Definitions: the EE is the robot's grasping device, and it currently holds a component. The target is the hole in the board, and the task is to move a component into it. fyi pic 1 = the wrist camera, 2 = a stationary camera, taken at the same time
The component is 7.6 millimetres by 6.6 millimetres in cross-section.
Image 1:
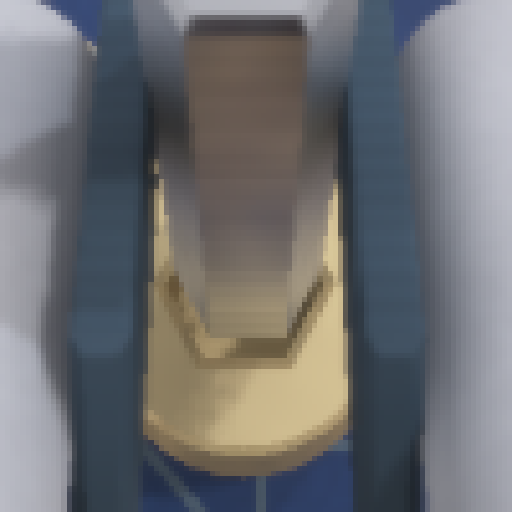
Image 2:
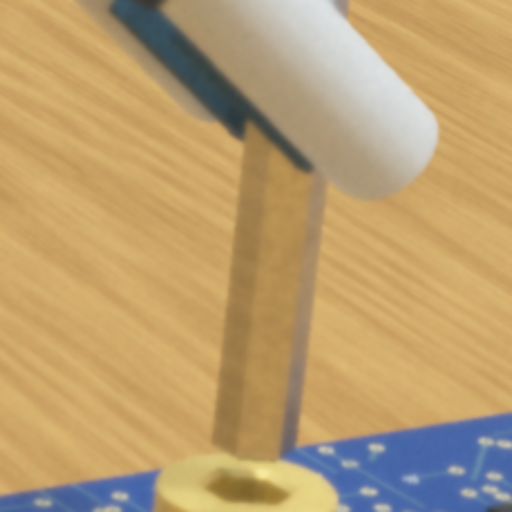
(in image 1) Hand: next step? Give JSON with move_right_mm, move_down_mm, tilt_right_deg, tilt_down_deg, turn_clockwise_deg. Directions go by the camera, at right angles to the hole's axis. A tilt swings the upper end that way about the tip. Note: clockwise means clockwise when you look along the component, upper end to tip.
{"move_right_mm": -0.1, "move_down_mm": 0.1, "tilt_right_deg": 0, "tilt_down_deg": 0, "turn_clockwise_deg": 0}
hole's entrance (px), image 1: [244, 283]
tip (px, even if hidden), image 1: [247, 269]
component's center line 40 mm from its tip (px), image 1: [246, 67]
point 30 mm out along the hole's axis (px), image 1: [243, 154]
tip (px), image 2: [253, 449]
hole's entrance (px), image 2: [247, 486]
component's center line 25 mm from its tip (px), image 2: [283, 181]
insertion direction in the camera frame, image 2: [-0.08, 0.91, 0.41]
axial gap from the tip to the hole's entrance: 0.0036 m
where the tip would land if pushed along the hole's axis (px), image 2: [249, 486]
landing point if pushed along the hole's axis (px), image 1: [247, 281]
